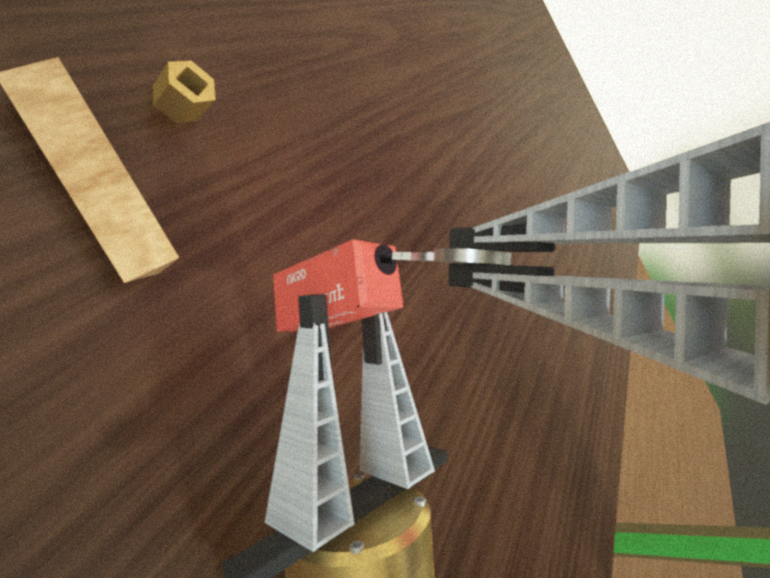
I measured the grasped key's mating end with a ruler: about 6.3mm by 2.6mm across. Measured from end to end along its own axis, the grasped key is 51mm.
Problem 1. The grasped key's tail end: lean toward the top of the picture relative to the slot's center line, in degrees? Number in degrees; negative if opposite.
-13

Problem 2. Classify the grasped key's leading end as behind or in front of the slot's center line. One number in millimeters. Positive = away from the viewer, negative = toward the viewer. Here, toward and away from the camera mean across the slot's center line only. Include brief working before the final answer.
Tip at (394, 256), slot at (385, 259)
Gap along the axis ≈ 5.8 mm
Pushed straight in, it lands at (383, 260)
Its miss has a component of 2.4 px toward the viewer
Scale that way ≈ 1.75 px/mm
Offset = 2.4 / 1.75 = 1.4 mm
Answer: -1.4

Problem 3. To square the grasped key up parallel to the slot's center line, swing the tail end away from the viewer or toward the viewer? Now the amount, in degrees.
14 degrees away

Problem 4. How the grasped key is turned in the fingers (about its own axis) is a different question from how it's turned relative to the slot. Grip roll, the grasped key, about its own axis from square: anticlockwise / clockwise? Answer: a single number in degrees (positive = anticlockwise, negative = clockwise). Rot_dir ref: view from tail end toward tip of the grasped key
-3

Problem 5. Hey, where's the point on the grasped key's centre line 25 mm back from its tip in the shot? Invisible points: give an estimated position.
(439, 256)

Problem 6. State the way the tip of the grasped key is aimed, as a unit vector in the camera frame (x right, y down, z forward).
[-0.66, -0.02, 0.75]
